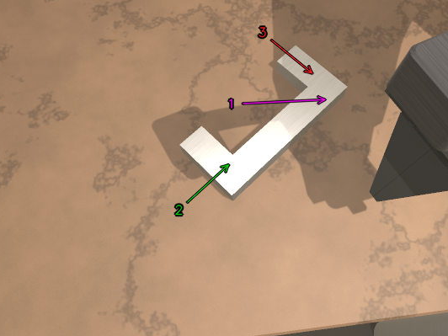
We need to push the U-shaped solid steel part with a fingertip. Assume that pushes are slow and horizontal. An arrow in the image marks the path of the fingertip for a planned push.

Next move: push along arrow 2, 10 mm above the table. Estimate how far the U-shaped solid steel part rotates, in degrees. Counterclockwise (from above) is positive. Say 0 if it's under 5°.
0
